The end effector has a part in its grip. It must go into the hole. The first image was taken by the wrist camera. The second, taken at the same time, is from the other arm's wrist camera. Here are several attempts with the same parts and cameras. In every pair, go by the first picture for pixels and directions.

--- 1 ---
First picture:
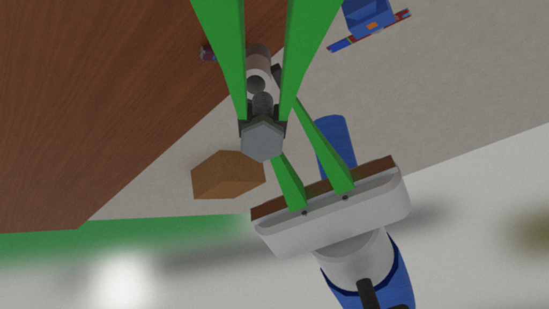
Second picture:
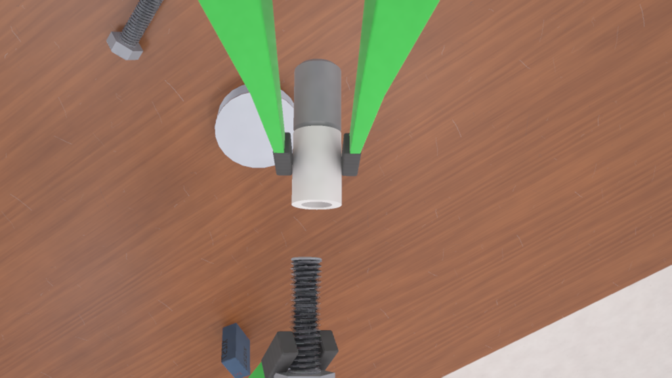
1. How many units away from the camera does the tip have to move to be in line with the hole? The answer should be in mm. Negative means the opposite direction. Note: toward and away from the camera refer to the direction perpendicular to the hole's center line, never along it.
-1.1
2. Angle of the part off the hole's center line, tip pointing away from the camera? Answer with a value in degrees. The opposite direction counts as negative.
0
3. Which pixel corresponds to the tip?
(262, 100)
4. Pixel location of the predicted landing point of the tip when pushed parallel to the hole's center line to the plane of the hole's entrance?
(263, 86)

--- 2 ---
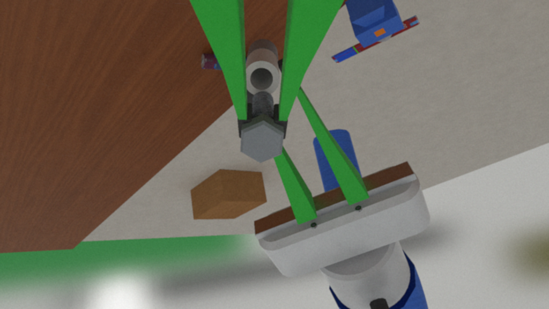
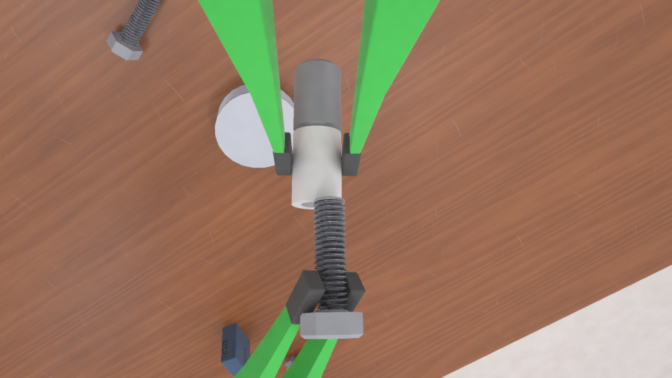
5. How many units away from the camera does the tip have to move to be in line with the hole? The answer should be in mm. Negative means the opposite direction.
-12.0
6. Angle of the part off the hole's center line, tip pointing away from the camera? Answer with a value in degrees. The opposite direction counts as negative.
-3
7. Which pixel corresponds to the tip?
(263, 100)
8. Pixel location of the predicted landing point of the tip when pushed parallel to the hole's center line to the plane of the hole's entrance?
(263, 100)

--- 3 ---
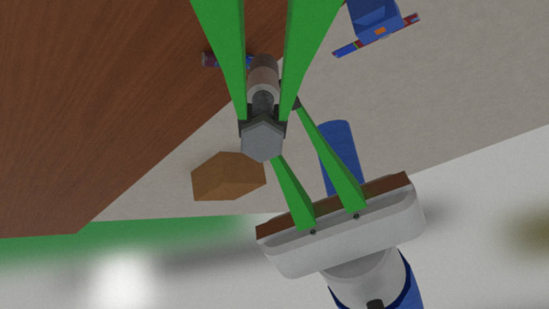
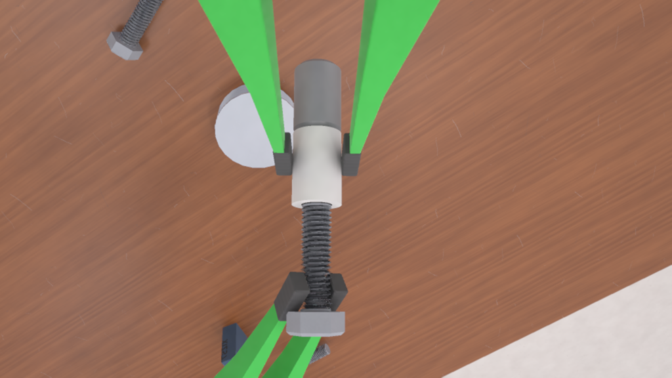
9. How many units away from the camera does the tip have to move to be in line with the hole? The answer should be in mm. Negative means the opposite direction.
0.0
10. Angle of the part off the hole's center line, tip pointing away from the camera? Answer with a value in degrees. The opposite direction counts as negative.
0
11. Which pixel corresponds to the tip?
(263, 100)
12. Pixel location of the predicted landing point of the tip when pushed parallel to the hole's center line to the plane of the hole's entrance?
(263, 100)
